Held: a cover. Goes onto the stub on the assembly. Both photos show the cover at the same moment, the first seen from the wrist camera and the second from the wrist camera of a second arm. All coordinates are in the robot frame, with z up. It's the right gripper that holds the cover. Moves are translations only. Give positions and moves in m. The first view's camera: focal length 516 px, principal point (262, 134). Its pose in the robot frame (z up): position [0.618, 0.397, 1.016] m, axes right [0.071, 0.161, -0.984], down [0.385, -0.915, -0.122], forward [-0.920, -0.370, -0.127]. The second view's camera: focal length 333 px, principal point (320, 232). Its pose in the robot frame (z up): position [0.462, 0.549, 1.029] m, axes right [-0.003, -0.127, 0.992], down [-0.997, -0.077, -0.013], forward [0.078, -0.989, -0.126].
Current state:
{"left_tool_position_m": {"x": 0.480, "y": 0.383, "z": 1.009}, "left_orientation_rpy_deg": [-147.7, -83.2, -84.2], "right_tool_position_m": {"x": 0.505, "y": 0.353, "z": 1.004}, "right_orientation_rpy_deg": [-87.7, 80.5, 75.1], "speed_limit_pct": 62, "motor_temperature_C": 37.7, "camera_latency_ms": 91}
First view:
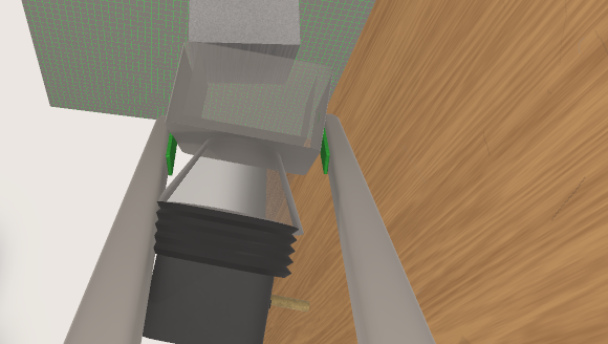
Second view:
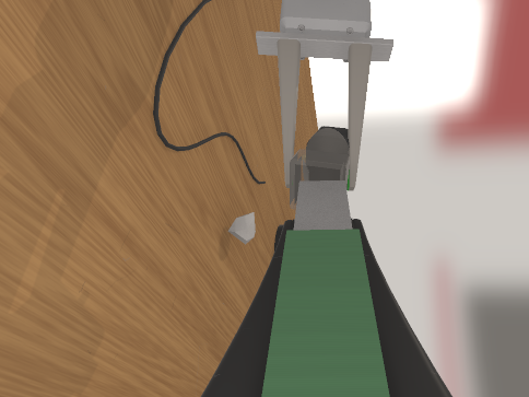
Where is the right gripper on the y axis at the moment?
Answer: 0.353
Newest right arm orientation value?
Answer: [-87.7, 80.5, 75.1]
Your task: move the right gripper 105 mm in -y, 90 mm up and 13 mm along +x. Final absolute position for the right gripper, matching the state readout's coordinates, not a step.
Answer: {"x": 0.518, "y": 0.248, "z": 1.094}
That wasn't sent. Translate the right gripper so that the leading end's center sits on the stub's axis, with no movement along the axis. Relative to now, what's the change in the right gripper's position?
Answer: {"x": -0.004, "y": -0.004, "z": 0.003}
